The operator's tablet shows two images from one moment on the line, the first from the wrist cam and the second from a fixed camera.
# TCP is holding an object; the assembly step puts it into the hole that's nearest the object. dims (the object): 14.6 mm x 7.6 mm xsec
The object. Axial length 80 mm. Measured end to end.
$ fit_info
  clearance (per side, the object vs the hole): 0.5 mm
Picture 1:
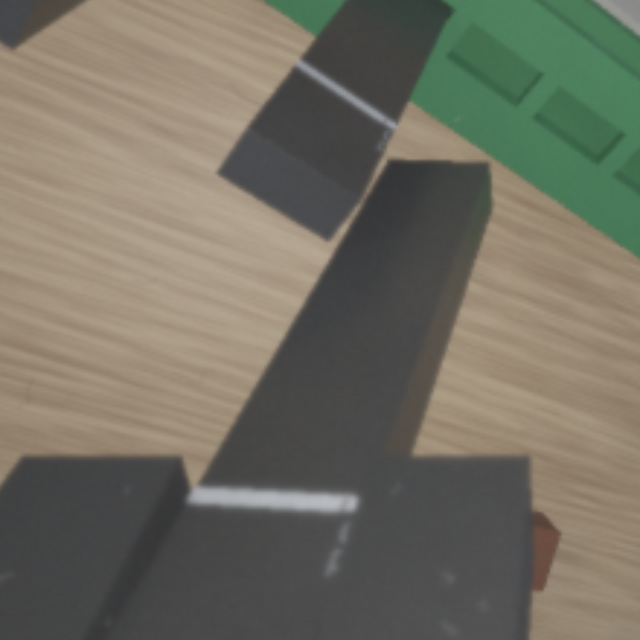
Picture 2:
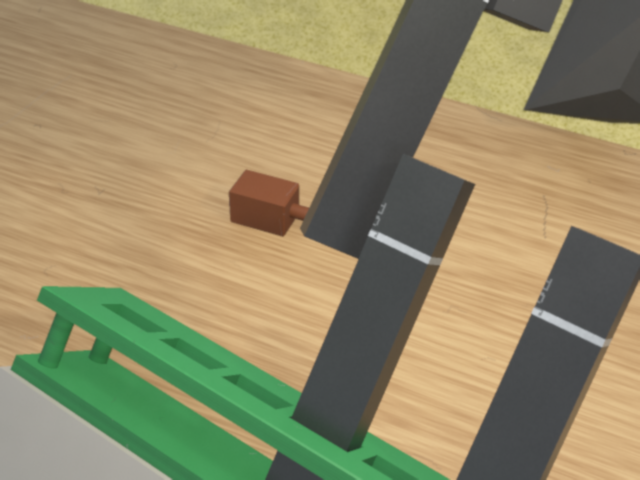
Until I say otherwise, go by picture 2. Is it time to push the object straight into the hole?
Not yet. Swing the object's tail end 2° left and 2° farther from the camera, pivoting on its tip. Turn it 39° clockwise, as seen from its tail end. Move the object 2.6 mm left and 3.1 mm closer to the camera. Then push it straight in.

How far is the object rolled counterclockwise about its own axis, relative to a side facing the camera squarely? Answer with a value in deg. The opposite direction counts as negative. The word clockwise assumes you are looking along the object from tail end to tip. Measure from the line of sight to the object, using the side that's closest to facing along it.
14

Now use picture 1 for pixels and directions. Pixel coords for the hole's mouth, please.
(494, 65)

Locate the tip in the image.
(441, 183)

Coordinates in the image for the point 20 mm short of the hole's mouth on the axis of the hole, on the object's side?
(478, 116)

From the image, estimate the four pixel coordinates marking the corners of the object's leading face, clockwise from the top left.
(388, 158), (490, 161), (493, 208), (394, 204)

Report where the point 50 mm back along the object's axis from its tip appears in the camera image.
(330, 430)

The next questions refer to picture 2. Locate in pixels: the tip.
(331, 244)

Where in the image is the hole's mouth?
(257, 391)

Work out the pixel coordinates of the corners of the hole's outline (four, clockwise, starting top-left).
(220, 376), (240, 374), (294, 405), (275, 409)

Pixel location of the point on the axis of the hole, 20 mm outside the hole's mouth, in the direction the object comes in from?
(291, 310)

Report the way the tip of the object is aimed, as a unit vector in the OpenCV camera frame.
[-0.42, 0.89, 0.17]

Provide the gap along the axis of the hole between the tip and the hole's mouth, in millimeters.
36.6 mm

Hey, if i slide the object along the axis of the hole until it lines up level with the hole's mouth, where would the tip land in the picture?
(269, 391)

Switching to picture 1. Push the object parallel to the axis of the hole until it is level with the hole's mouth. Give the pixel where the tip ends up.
(477, 77)
